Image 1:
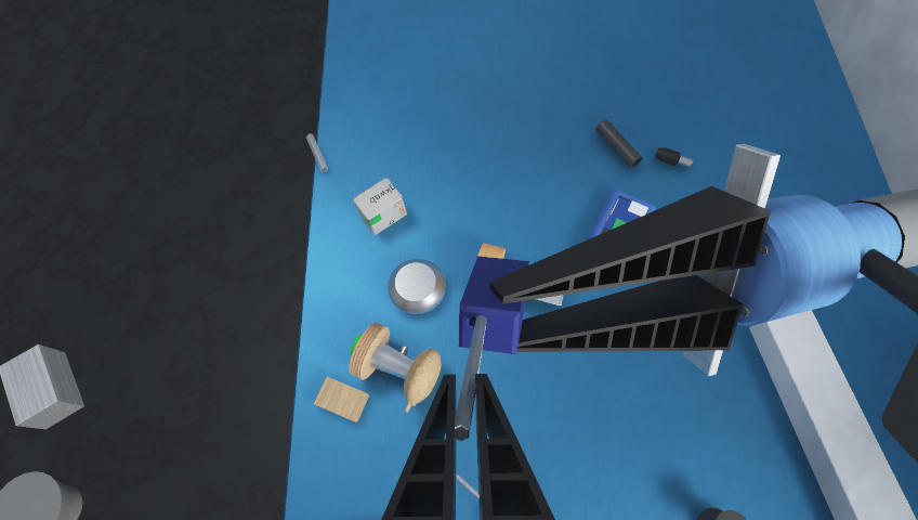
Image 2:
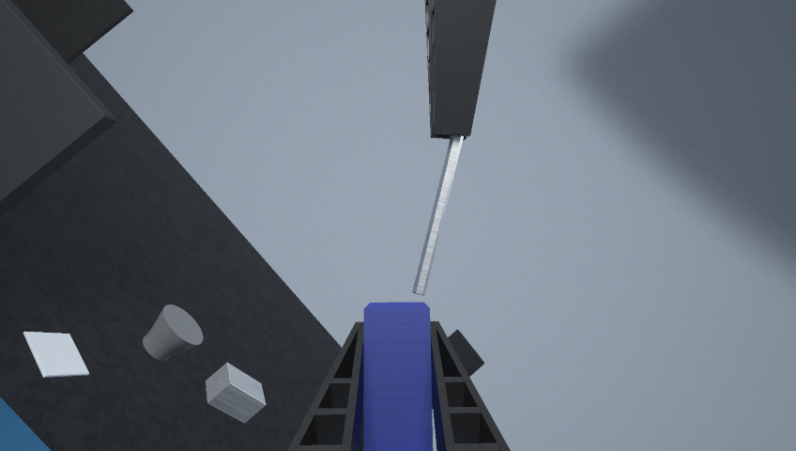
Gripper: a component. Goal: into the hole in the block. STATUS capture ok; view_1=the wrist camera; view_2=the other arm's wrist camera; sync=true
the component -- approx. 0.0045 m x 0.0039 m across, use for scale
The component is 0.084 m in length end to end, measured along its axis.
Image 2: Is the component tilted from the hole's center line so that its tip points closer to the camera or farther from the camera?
farther
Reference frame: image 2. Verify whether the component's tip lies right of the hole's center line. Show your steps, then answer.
Tip at (418, 294), hole at (408, 302)
Gap along the axis ≈ 2.8 mm
Pushed straight in, it lands at (418, 302)
Its miss has a component of 10.5 px right
Scale that way ≈ 2.84 px/mm
Offset = 10.5 / 2.84 = 3.7 mm
Answer: yes
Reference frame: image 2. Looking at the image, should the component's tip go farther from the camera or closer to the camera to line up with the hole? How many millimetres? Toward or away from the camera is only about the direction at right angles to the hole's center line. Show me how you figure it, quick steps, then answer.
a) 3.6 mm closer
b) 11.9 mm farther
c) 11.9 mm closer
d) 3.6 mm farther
Image 2: tip at (418, 294), hole at (408, 302)
Image 1: tip at (481, 320), hole at (473, 322)
Let g be the gap along the axis, d the offset away from image 2's camera, and s the offset to the right in image 2
s ≈ 3.7 mm
In image 2 it looks 2.8 mm out along the axis: 1.0 g = 2.8
In image 1 it looks 2.8 mm across the axis (right is positive): -0.98 d - 0.19 s = 2.8
Solving: g = 2.8 mm, d = -3.6 mm
Answer: d
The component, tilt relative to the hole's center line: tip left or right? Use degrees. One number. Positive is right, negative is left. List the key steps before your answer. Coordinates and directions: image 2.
Tip at (418, 294)
50 mm back along its center line: (452, 157)
If it were straight, that would be at (416, 156)
The difference has a component of 35.3 px right
At about 2.76 px/mm, that's 35.3 / 2.76 = 12.8 mm
Its rear end leans asin(12.8 / 50) = 15° that way, so its tip points left
Answer: -15
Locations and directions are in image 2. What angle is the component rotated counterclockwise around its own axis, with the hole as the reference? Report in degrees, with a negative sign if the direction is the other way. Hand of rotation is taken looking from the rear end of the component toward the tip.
2
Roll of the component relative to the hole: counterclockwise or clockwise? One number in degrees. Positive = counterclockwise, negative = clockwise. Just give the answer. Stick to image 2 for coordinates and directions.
2
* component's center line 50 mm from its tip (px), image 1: (471, 374)
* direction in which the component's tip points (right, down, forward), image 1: [0.10, -0.21, 0.97]
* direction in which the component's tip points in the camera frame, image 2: [-0.24, 0.97, -0.08]
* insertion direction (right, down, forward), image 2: [0.01, 0.98, -0.18]
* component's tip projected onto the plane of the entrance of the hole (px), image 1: (482, 316)
